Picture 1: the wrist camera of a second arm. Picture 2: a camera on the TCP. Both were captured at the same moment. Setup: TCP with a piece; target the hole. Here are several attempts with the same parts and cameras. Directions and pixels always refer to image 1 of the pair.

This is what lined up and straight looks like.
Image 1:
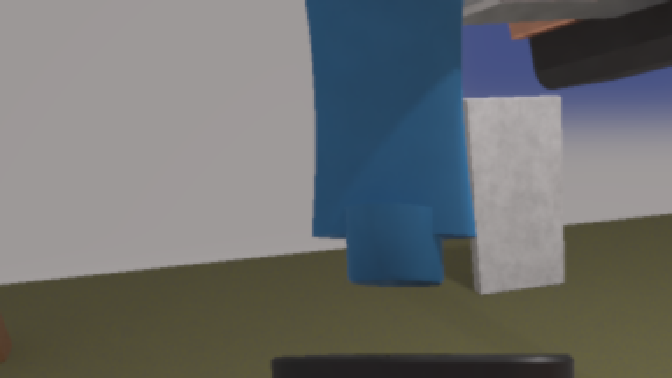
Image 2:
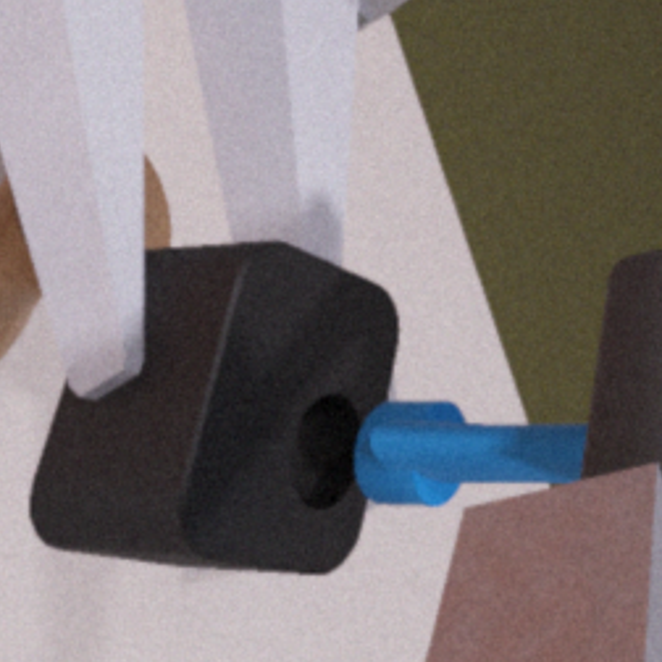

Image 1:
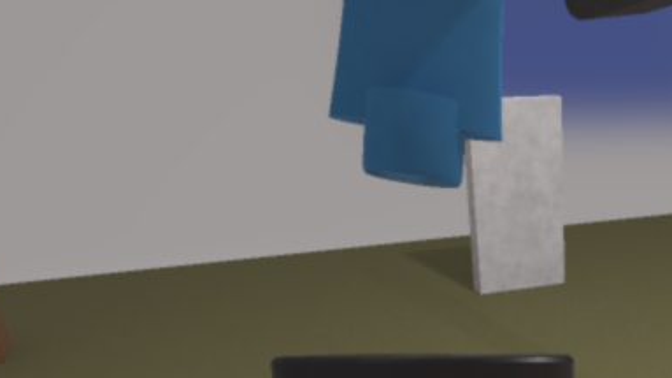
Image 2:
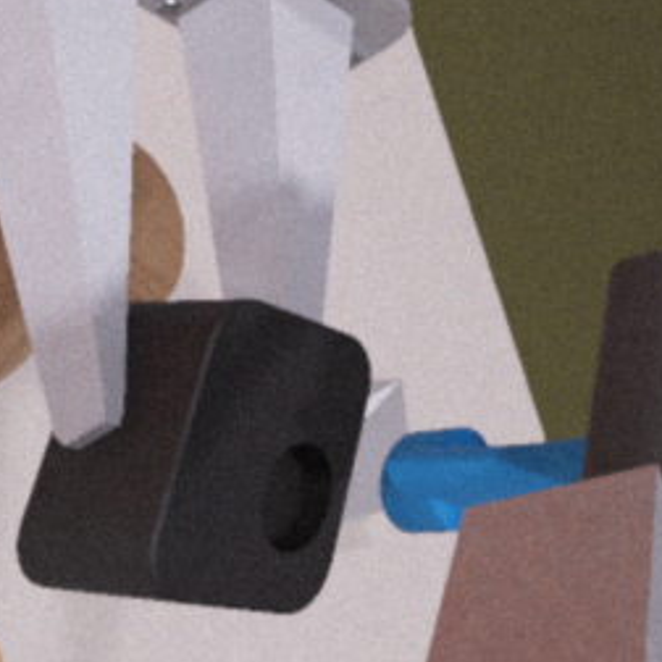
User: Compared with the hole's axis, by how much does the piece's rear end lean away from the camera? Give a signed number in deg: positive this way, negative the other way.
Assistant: -5
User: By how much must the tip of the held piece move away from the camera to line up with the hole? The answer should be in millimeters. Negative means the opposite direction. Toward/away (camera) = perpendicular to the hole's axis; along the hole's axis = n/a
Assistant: 3
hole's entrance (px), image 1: [399, 354]

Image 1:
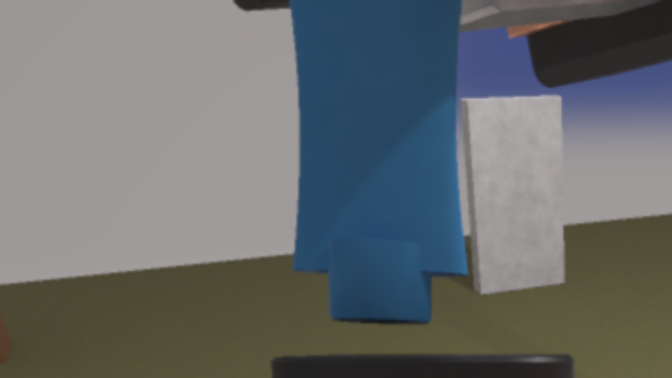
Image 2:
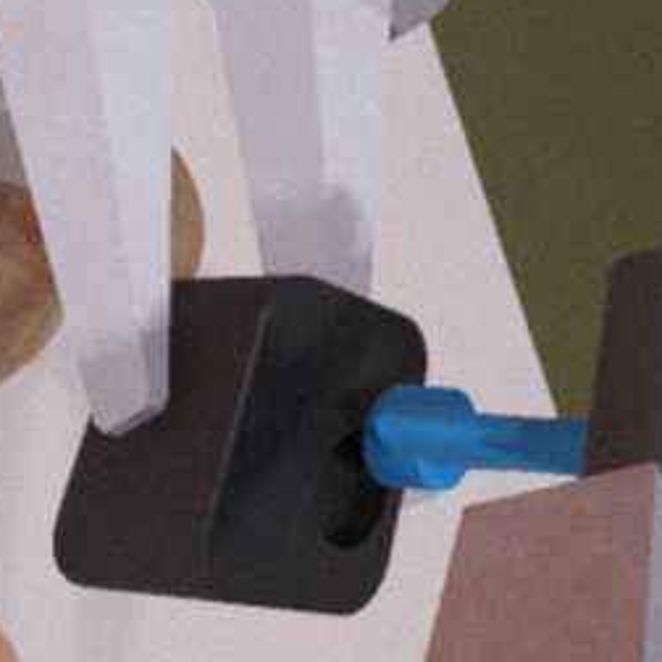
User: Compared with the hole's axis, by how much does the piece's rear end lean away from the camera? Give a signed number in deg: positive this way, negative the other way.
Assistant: 1
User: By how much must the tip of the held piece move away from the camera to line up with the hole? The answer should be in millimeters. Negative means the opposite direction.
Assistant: 6
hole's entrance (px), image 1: [399, 354]

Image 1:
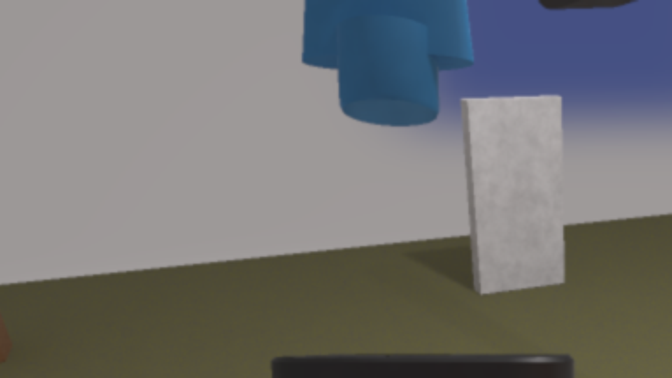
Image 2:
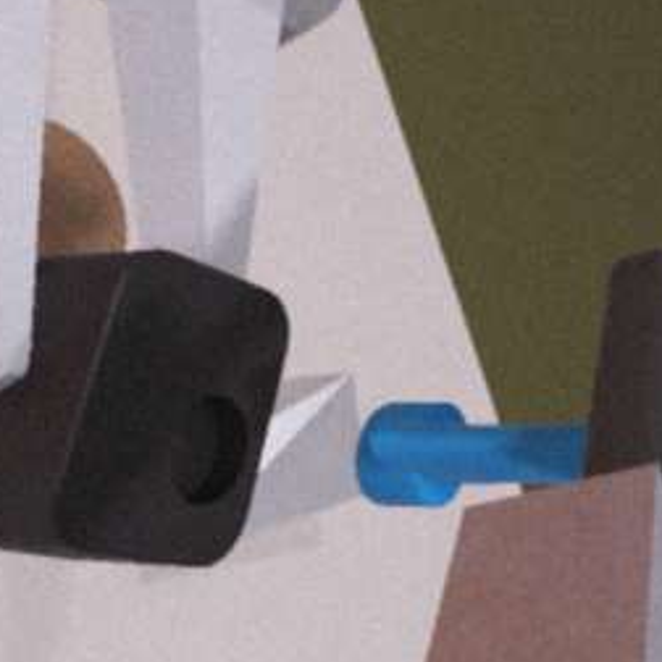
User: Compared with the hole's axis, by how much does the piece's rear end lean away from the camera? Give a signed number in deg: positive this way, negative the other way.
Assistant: 0
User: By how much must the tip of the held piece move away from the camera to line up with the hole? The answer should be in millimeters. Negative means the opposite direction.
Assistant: 0
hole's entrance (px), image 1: [399, 354]

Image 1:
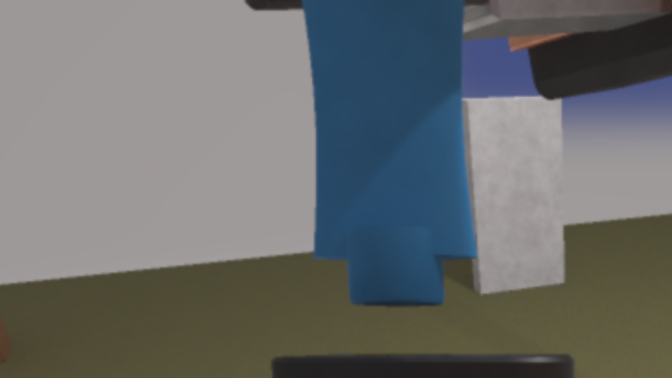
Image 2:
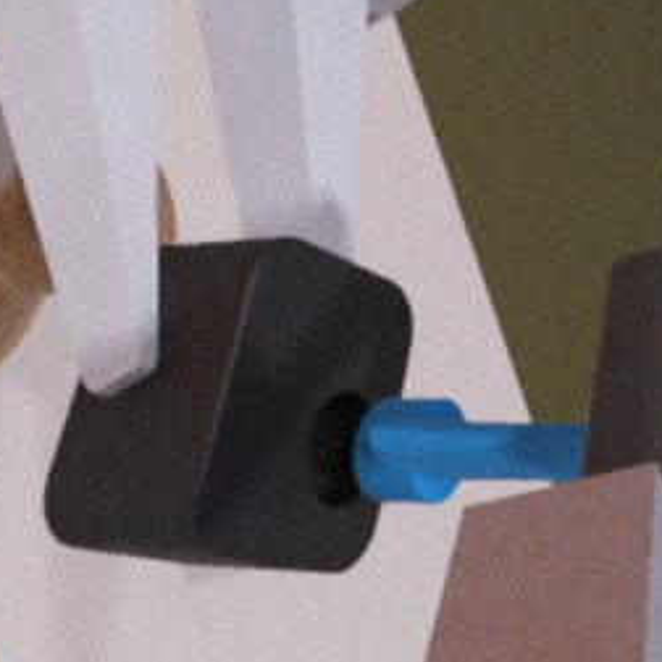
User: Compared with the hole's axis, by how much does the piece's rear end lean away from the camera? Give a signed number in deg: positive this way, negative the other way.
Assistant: 0
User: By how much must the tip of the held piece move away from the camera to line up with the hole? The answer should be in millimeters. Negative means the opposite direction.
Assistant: 0
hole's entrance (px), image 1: [399, 354]

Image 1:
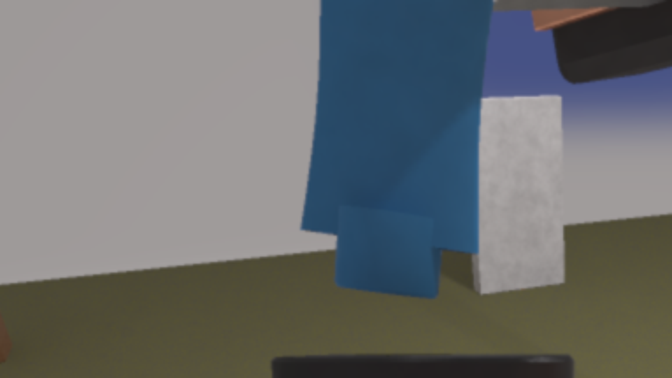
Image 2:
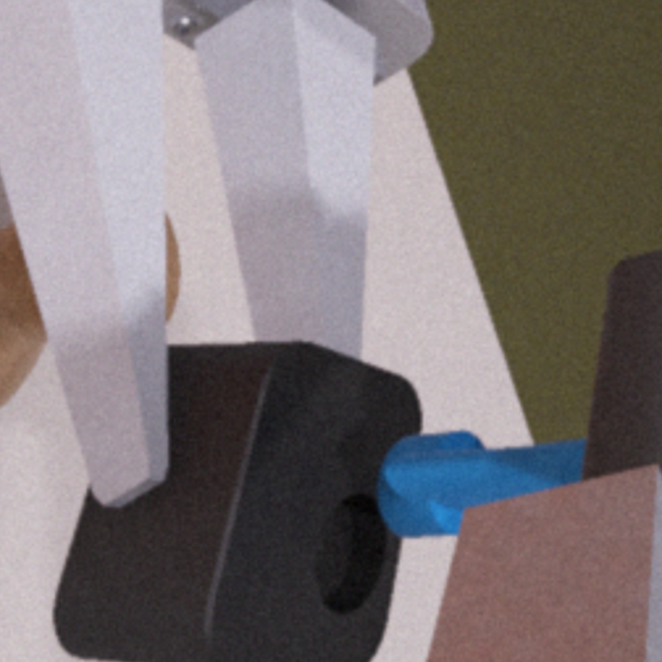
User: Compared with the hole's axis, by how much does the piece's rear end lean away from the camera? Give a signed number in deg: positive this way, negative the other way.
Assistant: -5
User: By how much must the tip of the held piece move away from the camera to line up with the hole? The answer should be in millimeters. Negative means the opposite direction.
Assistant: 8
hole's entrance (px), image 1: [399, 354]
